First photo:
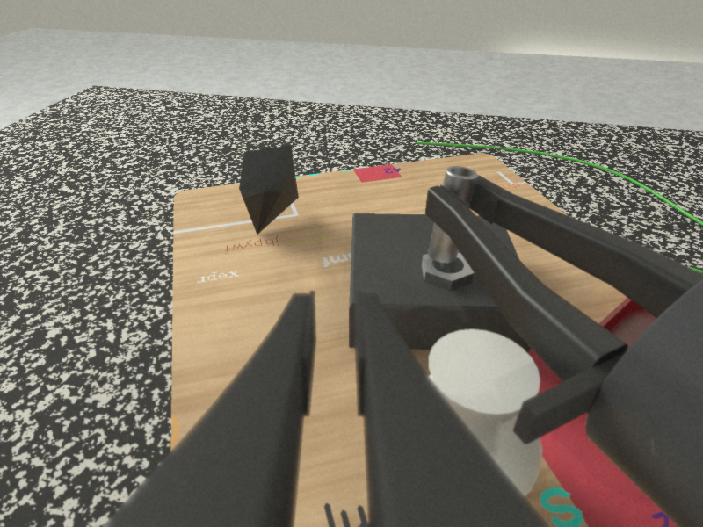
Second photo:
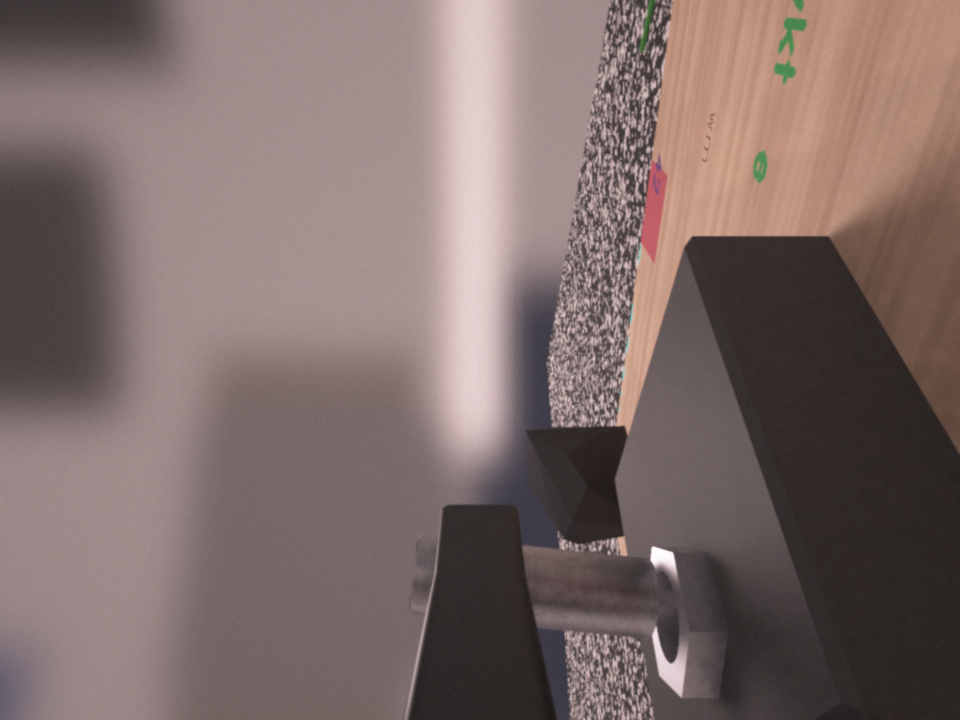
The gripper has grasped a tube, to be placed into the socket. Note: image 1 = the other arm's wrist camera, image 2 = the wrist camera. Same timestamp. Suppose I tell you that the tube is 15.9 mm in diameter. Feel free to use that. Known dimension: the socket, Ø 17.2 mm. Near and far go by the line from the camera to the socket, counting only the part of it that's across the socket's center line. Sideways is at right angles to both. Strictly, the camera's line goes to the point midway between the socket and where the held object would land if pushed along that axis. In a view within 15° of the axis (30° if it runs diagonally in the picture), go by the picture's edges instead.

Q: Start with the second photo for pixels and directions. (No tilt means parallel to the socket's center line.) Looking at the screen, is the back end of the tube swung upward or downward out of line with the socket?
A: upward

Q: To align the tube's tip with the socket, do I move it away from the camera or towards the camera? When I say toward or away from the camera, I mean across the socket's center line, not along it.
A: Towards

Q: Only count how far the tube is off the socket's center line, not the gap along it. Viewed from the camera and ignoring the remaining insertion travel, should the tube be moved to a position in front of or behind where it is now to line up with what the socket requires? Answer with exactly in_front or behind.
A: in_front

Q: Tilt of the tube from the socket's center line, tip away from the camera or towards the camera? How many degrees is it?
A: 3.2 deg away

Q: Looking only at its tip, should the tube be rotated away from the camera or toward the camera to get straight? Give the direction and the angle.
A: Toward the camera, 3.2°

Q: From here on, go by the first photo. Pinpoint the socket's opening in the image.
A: (447, 263)

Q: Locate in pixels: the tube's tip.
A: (442, 255)

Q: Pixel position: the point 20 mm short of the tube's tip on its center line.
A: (449, 223)

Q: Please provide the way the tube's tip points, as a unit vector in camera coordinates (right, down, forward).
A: [-0.09, 0.83, 0.55]

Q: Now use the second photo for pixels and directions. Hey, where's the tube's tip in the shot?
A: (647, 597)

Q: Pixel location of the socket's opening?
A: (665, 616)

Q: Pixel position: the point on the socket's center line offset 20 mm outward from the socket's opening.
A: (566, 616)

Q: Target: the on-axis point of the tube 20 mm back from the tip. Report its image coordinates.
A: (552, 587)

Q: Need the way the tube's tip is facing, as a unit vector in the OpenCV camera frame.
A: [0.99, 0.11, 0.02]

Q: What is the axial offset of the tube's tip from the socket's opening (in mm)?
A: 2.4

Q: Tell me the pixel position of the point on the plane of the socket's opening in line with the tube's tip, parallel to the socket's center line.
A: (658, 597)

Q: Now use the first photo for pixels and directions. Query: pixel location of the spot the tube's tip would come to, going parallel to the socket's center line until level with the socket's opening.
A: (441, 258)

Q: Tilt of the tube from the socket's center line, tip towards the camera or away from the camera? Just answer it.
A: Towards

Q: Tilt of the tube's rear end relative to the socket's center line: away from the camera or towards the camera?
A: Away
